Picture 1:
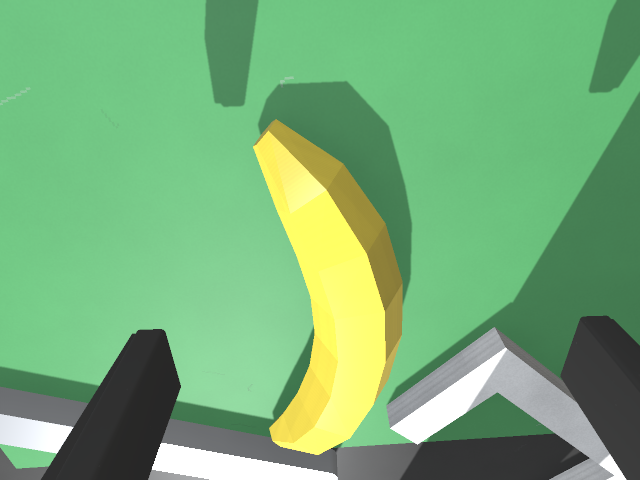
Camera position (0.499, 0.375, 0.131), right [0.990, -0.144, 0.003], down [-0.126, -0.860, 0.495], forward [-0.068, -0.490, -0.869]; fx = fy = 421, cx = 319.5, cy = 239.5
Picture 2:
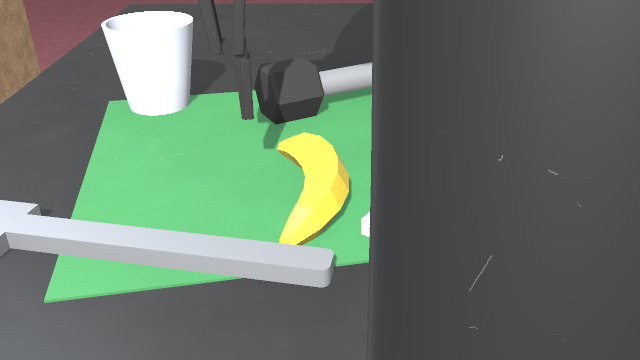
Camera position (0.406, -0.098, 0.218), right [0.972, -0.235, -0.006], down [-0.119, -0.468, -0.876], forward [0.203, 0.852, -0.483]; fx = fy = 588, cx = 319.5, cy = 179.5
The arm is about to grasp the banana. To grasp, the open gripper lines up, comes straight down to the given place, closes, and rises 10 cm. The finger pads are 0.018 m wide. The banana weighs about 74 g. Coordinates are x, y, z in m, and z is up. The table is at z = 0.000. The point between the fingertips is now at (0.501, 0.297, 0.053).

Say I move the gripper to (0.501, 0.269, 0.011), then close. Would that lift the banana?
Yes
